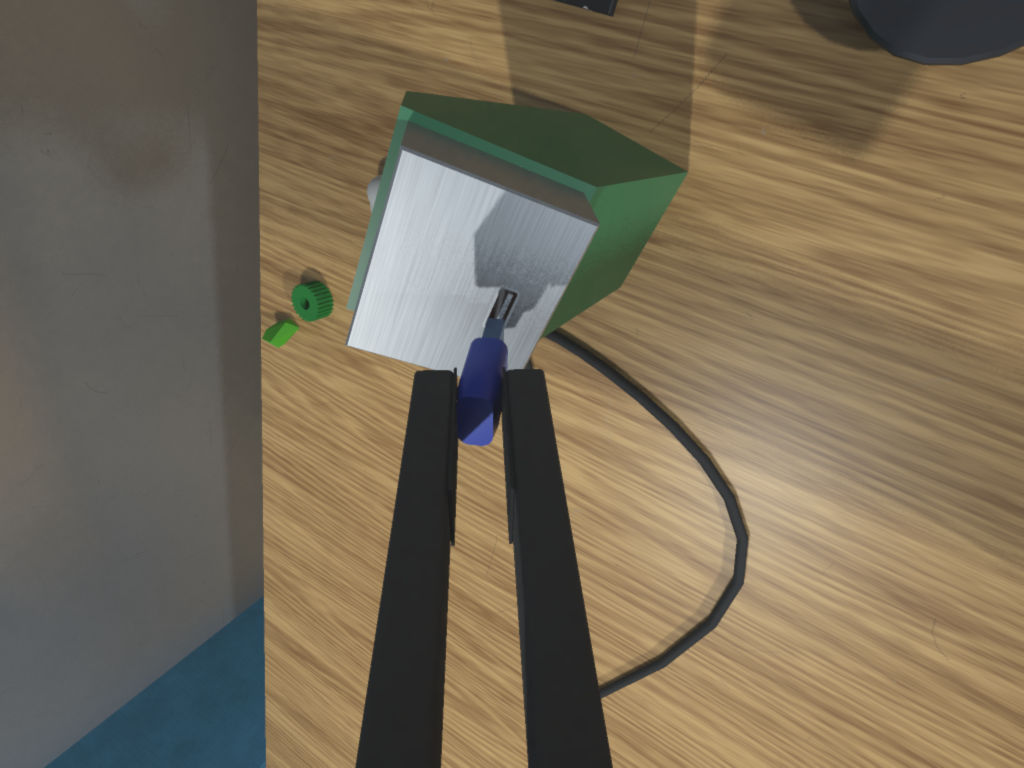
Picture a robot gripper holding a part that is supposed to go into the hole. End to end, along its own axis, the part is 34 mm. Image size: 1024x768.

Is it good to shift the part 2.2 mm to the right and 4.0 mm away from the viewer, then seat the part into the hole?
No. That move goes the wrong way. Swing the part's rear end 10.3° to the right and 2.2° away from the viewer, pivoting on its tip. Roll it 21.2° clockwise, as seen from its rear end. Shift the part 2.2 mm to the right and 4.0 mm toward the viewer. Then slide it straight in.

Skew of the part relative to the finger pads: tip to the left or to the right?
Right
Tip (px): (495, 337)
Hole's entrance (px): (501, 309)
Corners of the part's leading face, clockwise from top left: (487, 317), (504, 318), (503, 357), (487, 356)
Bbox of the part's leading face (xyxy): [487, 317, 504, 357]
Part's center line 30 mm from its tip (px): (477, 410)
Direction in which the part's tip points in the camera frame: [0.11, -0.60, 0.80]
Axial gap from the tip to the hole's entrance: 7.4 mm
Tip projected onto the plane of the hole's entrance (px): (494, 322)
